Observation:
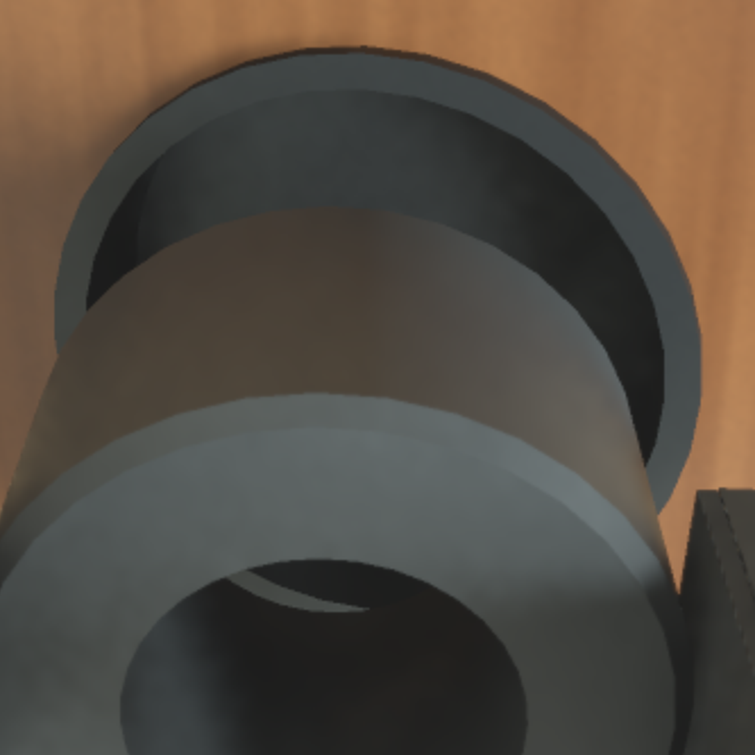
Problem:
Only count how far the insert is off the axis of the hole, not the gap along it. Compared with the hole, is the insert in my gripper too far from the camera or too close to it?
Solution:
It's too far from the camera.
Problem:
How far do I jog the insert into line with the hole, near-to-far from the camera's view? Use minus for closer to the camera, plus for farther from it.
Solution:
-3.0 mm
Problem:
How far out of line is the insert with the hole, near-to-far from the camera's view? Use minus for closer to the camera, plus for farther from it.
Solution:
+3.0 mm
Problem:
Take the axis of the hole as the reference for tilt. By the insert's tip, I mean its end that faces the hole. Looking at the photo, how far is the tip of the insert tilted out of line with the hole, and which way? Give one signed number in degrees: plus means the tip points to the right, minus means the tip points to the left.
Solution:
-10.7°
